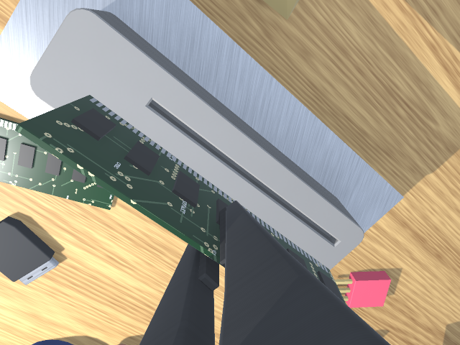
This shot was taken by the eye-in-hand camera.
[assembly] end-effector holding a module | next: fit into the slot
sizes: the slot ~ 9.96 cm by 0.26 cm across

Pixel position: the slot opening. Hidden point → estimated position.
[255, 182]
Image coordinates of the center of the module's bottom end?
[222, 193]
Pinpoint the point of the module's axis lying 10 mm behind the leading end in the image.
[222, 207]
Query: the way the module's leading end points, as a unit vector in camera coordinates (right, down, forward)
[-0.03, -0.37, 0.93]
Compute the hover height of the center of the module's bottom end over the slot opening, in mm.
21.6 mm
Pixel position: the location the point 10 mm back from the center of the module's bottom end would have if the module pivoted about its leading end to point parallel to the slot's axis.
[224, 209]
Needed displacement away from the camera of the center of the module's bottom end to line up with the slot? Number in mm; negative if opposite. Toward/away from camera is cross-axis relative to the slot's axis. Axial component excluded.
10.2
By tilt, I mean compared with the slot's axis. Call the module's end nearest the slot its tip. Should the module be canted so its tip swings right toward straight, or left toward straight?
Left
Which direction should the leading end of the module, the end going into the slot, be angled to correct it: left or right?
left
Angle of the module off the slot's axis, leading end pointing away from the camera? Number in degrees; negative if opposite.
3
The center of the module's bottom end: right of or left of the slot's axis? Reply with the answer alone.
left
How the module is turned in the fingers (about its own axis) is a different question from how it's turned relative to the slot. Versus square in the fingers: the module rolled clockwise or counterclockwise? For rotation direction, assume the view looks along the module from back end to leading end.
counterclockwise
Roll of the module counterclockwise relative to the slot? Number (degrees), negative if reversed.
1
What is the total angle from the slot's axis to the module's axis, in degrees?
4°
